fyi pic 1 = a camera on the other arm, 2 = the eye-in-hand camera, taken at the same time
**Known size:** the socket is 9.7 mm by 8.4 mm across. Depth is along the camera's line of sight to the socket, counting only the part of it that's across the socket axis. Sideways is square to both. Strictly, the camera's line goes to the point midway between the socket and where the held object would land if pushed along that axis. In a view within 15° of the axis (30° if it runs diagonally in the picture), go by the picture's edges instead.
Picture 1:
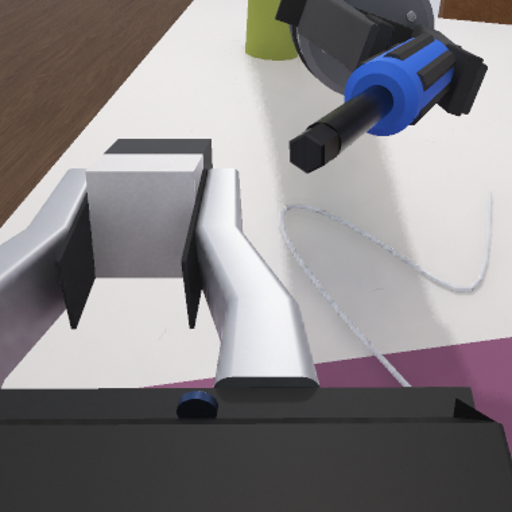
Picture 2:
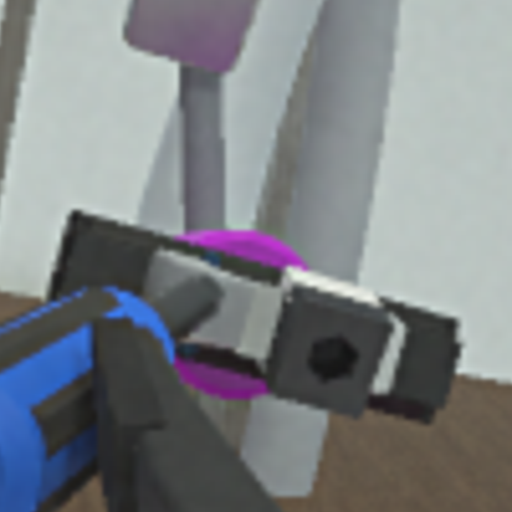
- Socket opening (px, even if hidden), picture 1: [168, 186]
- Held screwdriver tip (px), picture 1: [305, 153]
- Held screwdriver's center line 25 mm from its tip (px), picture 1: [342, 126]
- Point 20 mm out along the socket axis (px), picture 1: [183, 160]
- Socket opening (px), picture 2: [332, 360]
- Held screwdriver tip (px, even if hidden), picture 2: [202, 295]
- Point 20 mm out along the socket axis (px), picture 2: [351, 398]
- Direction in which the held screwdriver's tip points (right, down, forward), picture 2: [0.31, -0.17, 0.94]
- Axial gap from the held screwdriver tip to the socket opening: 2.6 mm
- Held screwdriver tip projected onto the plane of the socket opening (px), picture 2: [201, 291]
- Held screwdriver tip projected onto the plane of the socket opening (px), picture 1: [305, 157]
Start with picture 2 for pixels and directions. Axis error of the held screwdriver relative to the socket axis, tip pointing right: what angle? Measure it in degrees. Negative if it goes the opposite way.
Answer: 15
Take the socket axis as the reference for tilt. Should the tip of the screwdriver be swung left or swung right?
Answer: It should be swung left.
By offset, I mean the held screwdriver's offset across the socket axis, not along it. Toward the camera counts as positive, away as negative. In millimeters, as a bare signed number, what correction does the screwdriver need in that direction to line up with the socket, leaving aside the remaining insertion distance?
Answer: -23.8
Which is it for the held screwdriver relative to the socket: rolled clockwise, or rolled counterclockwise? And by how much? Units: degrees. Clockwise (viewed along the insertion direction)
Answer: 0°
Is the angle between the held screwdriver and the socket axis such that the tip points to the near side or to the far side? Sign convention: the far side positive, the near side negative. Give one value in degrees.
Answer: 14
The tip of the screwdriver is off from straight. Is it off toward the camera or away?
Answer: away
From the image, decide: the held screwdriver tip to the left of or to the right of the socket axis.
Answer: Left
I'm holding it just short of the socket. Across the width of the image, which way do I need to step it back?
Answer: To the right.
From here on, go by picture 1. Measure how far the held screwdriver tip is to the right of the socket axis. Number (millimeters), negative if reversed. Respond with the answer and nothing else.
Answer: 25.5
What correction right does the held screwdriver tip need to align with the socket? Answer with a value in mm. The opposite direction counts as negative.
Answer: -25.5
